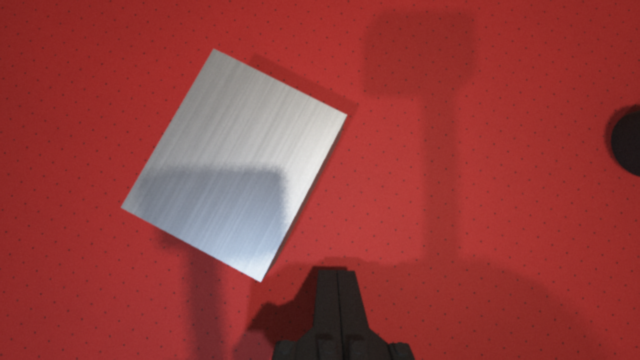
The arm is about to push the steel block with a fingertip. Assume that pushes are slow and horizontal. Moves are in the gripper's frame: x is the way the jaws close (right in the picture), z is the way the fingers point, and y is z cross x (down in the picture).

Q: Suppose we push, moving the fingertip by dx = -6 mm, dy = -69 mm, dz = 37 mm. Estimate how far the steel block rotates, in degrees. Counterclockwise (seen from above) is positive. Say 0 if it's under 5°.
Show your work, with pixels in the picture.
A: The push goes from (335, 283) to (326, 132).
In the picture, it goes mostly up.
The center of mass is at (247, 167). Projected to the push's height, it's at (253, 170).
The push's line passes right of the center of mass.
Pushing up, right of the center of mass, turns it counterclockwise.
Answer: 12

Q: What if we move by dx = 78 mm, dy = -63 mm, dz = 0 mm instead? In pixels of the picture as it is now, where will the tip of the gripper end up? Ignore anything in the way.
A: (528, 170)
